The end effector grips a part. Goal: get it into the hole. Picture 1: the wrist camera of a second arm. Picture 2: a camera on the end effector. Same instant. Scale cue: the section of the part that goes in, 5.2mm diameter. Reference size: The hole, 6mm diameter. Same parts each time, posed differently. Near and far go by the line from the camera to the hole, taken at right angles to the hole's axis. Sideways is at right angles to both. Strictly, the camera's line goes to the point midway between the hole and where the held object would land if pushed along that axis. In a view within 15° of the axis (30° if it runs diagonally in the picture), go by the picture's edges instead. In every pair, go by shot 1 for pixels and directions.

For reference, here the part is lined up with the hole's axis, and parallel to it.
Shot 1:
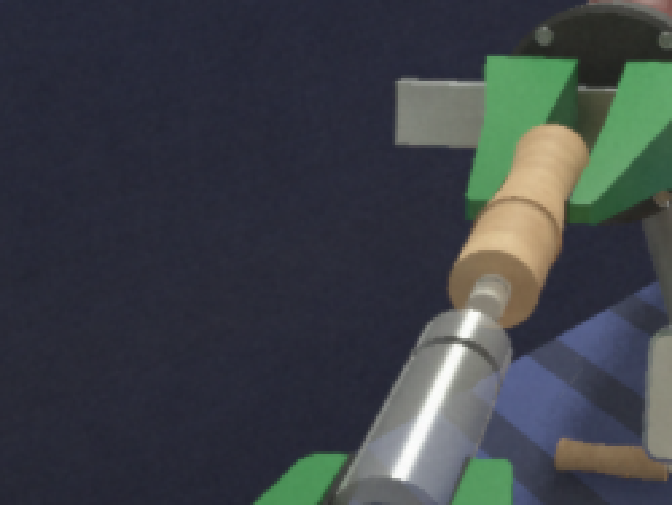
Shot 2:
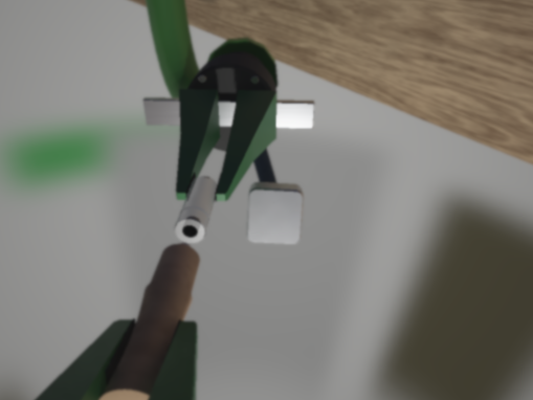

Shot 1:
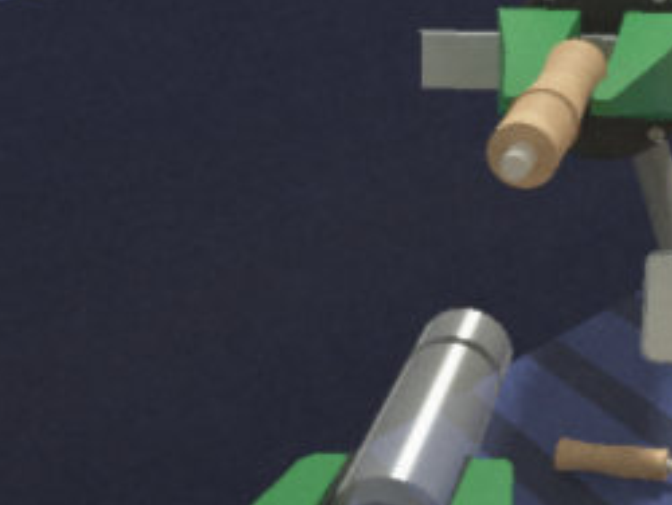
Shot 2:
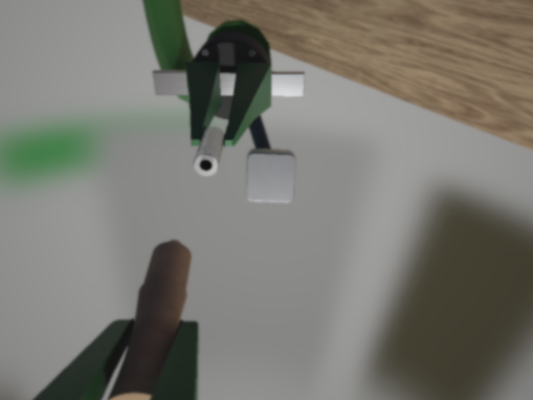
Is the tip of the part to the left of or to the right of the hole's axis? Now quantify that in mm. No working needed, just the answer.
left, 6 mm
